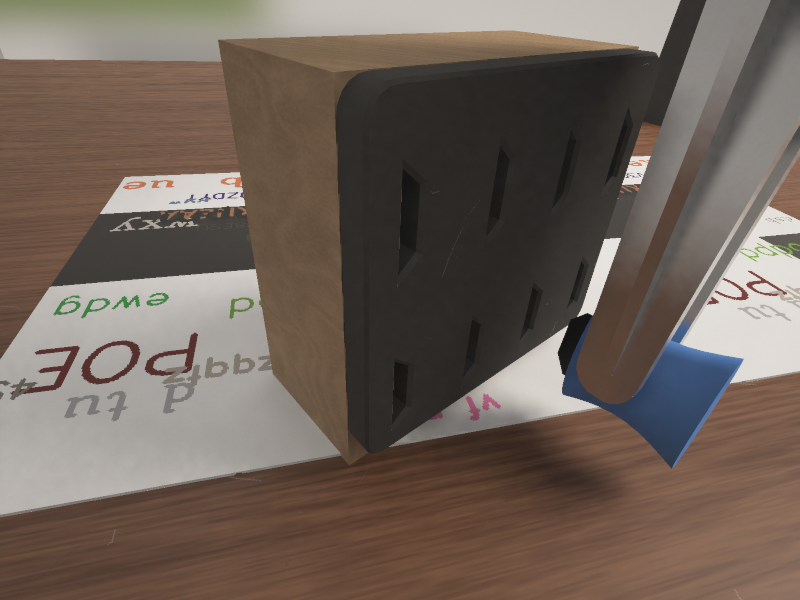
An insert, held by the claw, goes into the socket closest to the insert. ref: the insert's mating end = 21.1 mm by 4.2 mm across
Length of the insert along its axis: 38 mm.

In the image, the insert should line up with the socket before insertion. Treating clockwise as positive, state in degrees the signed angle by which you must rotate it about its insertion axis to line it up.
-9°
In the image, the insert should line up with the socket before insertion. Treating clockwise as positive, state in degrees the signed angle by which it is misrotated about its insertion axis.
+9°
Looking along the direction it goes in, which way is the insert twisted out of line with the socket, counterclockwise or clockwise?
It's twisted 9° clockwise out of line.
